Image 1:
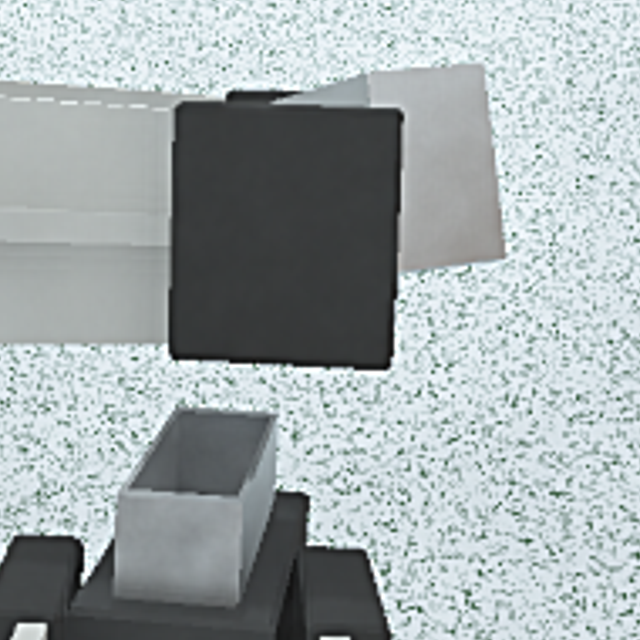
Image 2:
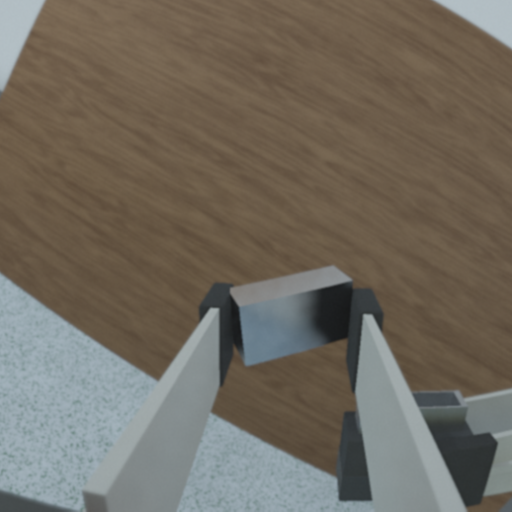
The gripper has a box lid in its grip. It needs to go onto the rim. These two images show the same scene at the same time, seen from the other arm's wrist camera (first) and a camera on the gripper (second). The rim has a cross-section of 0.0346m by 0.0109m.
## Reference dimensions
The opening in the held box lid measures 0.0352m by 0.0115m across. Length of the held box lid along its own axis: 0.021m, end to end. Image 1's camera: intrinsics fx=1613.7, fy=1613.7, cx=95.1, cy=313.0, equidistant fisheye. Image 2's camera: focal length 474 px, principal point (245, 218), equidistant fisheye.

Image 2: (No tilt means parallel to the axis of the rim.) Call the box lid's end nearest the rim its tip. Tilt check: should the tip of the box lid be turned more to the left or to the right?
left
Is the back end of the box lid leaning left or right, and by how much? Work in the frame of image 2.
Left, 4°
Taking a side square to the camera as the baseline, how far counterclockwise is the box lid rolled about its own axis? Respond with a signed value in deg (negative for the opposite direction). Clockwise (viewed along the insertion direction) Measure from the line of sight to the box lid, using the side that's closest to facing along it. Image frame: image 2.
20
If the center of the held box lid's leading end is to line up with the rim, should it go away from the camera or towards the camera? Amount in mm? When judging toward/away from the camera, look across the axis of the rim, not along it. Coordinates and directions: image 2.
towards, 9.8 mm
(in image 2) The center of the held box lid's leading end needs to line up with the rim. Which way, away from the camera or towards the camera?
towards
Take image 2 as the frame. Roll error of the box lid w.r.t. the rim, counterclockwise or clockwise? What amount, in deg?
counterclockwise, 23°
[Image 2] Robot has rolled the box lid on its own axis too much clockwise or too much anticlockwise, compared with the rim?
anticlockwise
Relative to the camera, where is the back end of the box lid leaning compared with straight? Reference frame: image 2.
Toward the camera
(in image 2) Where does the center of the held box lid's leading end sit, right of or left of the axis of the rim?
left
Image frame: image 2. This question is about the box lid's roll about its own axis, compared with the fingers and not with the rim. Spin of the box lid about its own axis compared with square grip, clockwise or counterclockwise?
counterclockwise
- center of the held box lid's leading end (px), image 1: (384, 267)
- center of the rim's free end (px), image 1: (205, 449)
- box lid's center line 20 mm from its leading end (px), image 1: (364, 96)
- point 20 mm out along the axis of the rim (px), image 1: (213, 240)
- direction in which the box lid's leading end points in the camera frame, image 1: [0.12, 0.99, 0.05]
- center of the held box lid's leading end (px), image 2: (293, 342)
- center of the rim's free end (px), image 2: (413, 399)
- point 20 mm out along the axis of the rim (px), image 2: (422, 342)
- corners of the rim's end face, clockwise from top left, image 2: (358, 391), (458, 390), (468, 406), (361, 408)
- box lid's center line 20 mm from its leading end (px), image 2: (290, 288)
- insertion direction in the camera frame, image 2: [-0.02, 0.99, 0.14]
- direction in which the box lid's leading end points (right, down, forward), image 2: [0.09, 0.95, 0.29]
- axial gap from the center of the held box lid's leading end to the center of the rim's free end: 12.8 mm
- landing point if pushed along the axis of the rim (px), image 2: (291, 376)
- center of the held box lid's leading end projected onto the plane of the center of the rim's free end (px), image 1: (378, 375)
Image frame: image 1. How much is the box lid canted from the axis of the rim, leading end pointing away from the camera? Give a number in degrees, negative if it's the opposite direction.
-6
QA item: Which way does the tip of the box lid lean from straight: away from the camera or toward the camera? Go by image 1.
The tip leans 6° toward the camera.
